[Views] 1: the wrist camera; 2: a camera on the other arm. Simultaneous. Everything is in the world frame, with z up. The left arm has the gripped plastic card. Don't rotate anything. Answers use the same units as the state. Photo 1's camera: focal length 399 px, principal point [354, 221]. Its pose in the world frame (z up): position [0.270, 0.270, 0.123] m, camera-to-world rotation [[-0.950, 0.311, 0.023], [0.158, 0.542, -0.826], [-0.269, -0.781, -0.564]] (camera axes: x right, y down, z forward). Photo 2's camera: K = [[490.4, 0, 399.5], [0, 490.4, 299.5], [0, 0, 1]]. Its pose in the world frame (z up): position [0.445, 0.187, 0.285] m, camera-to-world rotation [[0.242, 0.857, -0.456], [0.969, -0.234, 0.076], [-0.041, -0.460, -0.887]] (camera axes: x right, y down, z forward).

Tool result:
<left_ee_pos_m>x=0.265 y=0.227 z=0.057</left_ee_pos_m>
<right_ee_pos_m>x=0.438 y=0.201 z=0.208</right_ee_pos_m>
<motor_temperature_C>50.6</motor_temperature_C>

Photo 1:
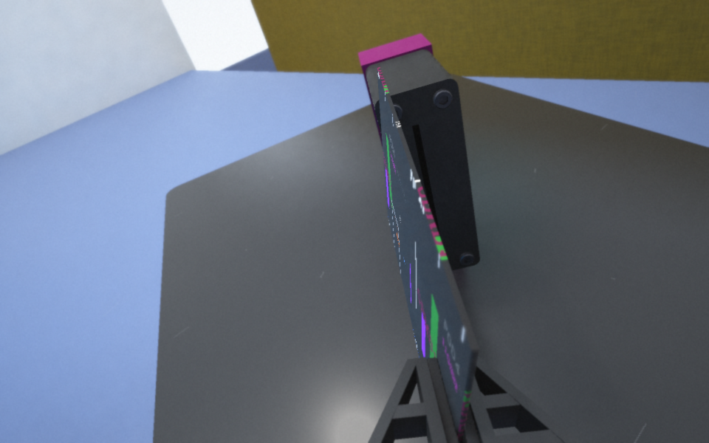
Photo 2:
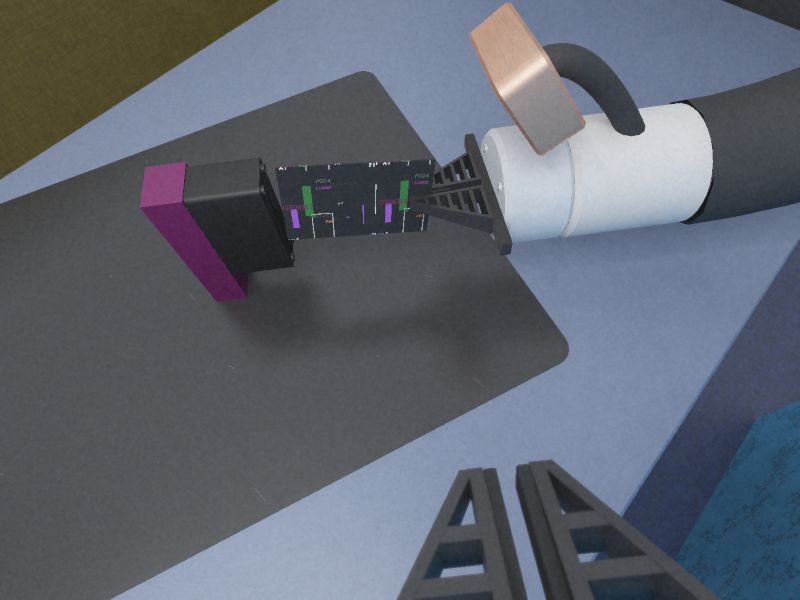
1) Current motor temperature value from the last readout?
50.6 C
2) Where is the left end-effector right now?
x=0.265 y=0.227 z=0.057
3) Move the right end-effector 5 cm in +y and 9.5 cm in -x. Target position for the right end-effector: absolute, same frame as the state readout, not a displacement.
x=0.343 y=0.251 z=0.208
